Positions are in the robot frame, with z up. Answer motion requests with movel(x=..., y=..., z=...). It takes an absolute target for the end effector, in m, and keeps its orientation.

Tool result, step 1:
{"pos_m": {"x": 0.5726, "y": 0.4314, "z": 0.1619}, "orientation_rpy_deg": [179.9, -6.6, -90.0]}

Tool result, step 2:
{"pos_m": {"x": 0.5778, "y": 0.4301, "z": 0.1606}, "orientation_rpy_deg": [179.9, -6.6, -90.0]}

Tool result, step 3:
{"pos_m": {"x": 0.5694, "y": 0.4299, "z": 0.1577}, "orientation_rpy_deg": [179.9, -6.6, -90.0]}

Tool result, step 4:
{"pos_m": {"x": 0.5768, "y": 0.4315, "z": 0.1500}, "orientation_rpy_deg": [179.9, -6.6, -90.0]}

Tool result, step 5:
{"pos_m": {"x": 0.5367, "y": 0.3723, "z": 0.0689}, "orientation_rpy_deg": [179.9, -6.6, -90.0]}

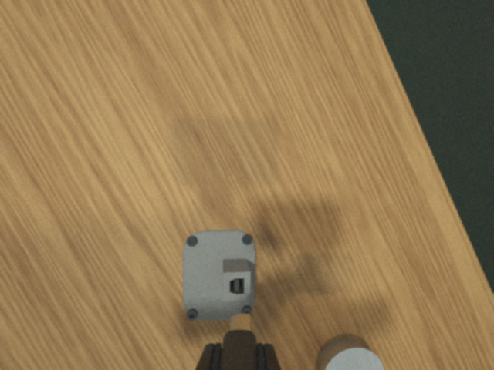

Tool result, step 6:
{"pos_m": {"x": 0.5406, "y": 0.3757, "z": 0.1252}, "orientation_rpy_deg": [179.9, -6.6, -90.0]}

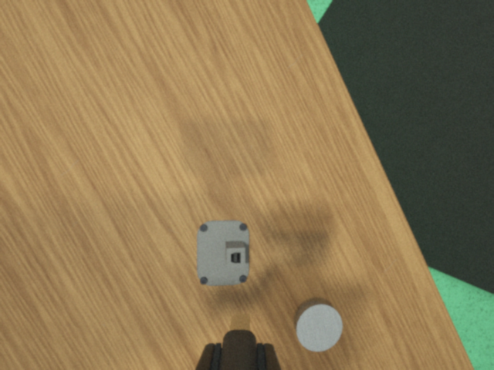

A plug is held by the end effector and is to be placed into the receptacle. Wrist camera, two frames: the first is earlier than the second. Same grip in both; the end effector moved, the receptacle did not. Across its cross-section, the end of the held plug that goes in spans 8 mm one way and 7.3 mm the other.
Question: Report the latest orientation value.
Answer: [179.9, -6.6, -90.0]
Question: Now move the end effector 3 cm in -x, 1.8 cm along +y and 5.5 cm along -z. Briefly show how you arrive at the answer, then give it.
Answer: Now at {"x": 0.5406, "y": 0.3757, "z": 0.1252}
Move by {"x": -0.0300, "y": 0.0180, "z": -0.0550}
x: 0.5406 - 0.0300 = 0.5106
y: 0.3757 + 0.0180 = 0.3937
z: 0.1252 - 0.0550 = 0.0702
Final answer: movel(x=0.5106, y=0.3937, z=0.0702)
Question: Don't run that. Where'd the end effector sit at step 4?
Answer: {"x": 0.5768, "y": 0.4315, "z": 0.1500}
